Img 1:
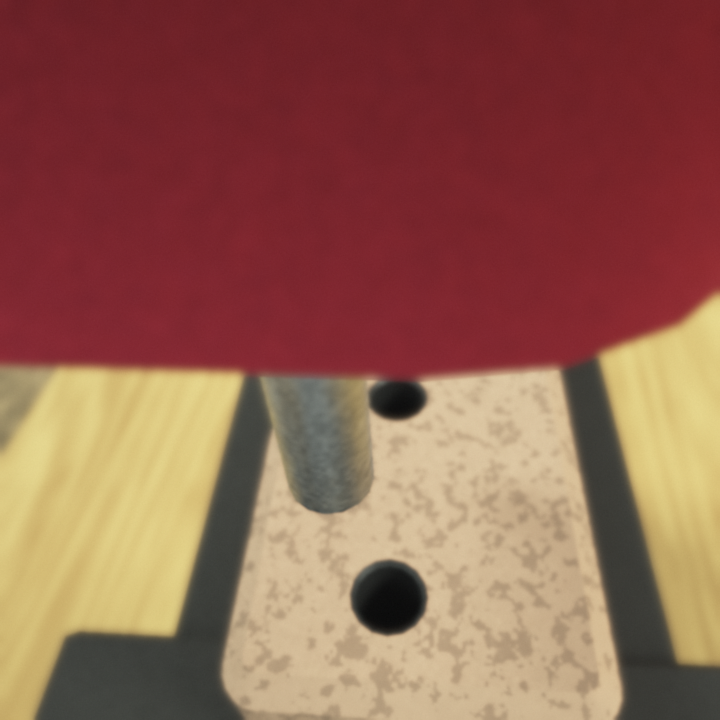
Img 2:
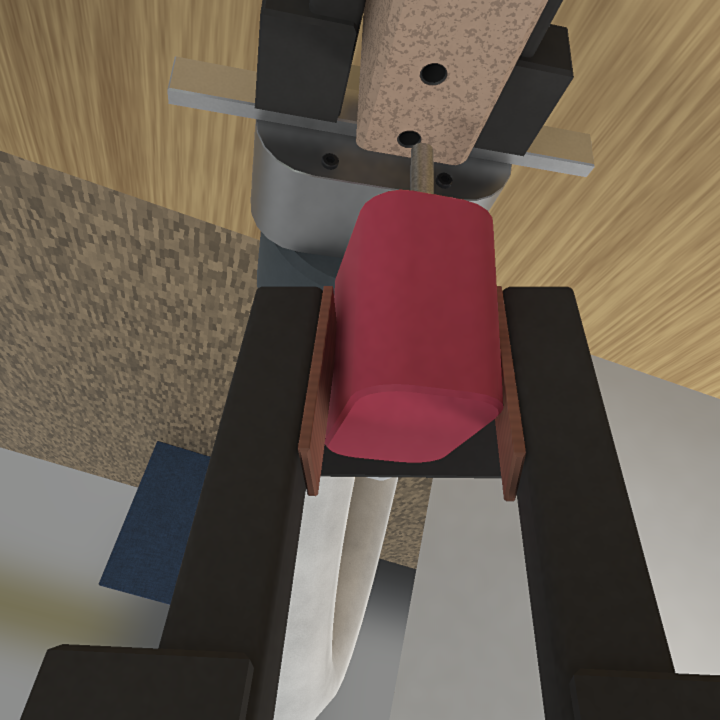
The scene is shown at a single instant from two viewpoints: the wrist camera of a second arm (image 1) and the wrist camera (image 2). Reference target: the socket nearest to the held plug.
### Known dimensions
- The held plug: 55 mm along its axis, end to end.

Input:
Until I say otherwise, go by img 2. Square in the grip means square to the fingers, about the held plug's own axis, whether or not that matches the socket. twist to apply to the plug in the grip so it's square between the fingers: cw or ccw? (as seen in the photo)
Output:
ccw
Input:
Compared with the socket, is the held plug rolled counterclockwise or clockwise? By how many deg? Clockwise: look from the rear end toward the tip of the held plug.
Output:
clockwise, 1 degree
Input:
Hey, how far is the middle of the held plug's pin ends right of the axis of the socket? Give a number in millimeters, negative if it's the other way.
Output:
-2.5
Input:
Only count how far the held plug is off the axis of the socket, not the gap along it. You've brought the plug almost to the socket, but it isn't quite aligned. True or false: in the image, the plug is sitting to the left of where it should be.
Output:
True
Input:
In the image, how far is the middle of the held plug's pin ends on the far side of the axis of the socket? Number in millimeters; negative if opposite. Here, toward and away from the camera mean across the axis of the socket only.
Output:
1.4
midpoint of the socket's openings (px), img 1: (393, 484)
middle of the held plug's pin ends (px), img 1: (351, 347)
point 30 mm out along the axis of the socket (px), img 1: (380, 154)
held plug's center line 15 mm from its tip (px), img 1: (328, 108)
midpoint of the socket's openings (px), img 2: (420, 108)
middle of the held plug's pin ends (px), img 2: (408, 179)
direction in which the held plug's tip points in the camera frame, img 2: [0.04, -0.91, 0.42]
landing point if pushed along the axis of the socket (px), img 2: (409, 114)
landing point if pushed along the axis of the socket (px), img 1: (367, 505)
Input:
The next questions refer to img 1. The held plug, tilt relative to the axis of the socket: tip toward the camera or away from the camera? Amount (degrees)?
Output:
0 degrees
